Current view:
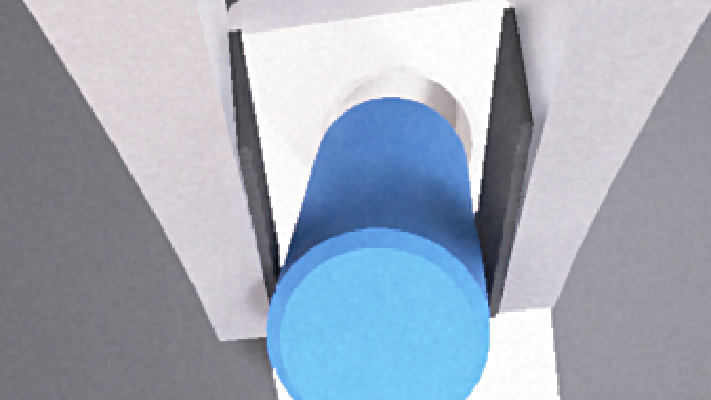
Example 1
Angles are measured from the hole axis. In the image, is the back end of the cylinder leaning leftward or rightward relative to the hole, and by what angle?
Leftward, 4.7°
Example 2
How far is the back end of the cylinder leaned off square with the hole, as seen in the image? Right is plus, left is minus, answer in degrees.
-4.7°
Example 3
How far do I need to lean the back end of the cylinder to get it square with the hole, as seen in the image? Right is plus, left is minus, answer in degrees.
4.7°
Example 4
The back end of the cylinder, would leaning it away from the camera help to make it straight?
Yes
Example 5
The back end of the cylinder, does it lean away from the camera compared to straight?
No
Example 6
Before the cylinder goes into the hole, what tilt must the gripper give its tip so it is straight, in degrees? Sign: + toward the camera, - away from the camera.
+3.2°
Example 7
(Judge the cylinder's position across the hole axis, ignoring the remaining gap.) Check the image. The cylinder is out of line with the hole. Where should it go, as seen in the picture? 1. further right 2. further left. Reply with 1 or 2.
1
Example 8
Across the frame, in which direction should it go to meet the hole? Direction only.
right
